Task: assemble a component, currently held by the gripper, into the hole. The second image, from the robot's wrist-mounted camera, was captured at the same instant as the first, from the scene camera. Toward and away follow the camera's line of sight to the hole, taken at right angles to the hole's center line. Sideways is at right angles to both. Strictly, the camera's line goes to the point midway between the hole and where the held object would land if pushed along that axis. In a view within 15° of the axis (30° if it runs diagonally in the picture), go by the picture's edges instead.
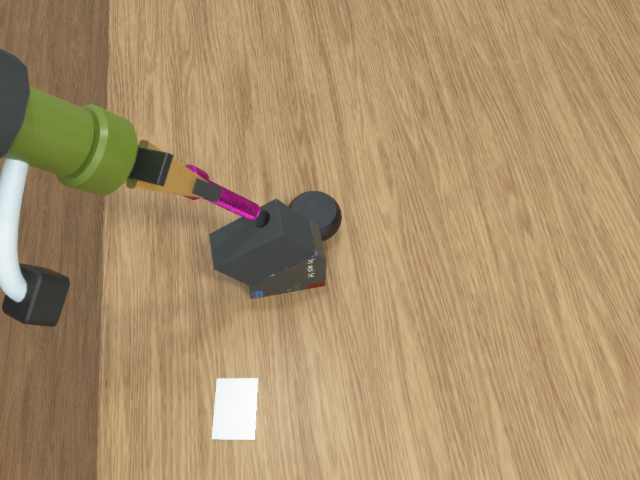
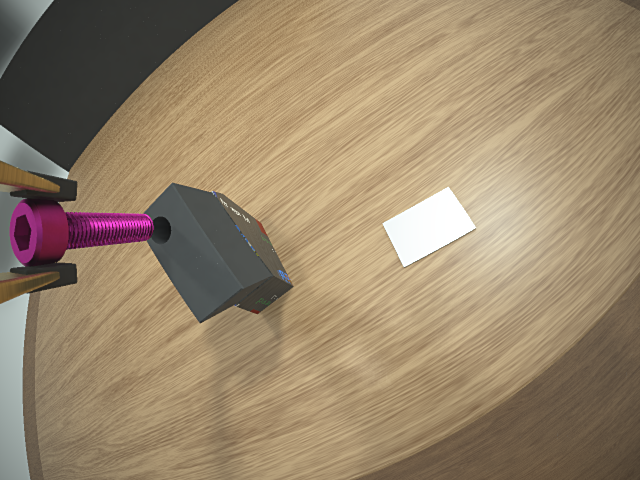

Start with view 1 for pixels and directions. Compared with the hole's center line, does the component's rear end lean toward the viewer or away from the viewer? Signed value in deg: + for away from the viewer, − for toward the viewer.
1

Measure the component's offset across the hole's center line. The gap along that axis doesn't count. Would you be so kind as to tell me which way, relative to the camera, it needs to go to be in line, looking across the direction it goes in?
Away from the camera

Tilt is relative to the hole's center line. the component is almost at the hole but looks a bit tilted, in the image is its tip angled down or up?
its tip is angled up.
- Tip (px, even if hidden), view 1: (253, 212)
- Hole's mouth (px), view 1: (262, 219)
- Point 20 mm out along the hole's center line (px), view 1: (248, 210)
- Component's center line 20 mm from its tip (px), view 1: (238, 204)
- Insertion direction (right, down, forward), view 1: [0.51, 0.34, 0.79]
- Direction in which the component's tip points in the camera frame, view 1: [0.56, 0.28, 0.78]
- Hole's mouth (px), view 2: (160, 230)
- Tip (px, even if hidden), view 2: (143, 227)
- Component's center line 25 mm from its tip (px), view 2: (116, 228)
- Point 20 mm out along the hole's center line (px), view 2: (139, 230)
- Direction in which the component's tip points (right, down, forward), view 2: [0.07, -0.03, 1.00]
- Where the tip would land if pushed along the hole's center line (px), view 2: (159, 227)
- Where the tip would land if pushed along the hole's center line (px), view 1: (263, 218)

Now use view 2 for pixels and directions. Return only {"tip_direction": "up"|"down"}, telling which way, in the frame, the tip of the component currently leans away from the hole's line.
{"tip_direction": "up"}

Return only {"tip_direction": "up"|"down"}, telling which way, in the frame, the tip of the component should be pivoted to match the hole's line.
{"tip_direction": "down"}
